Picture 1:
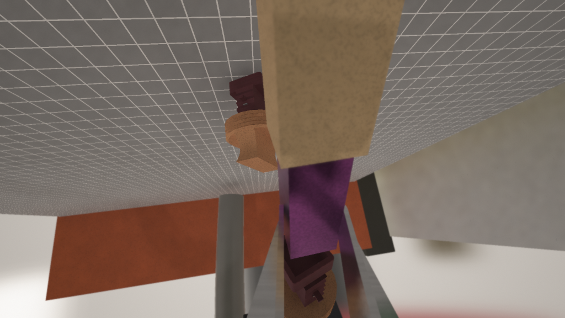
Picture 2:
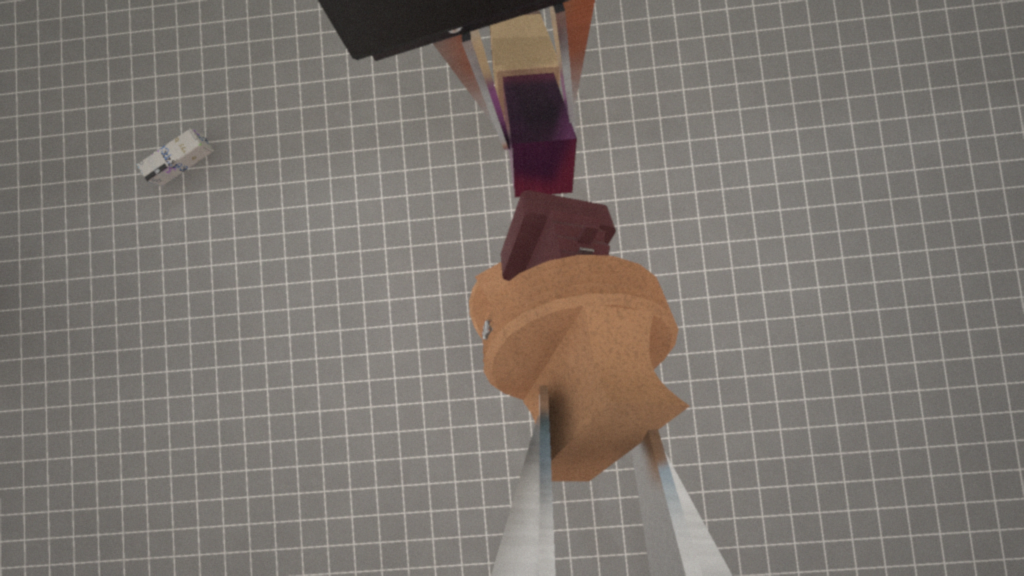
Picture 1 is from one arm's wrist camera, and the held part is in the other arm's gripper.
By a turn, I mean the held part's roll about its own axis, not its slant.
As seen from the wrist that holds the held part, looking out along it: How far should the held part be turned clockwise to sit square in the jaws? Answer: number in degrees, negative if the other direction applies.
-18.2
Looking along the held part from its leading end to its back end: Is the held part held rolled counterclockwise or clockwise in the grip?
counterclockwise
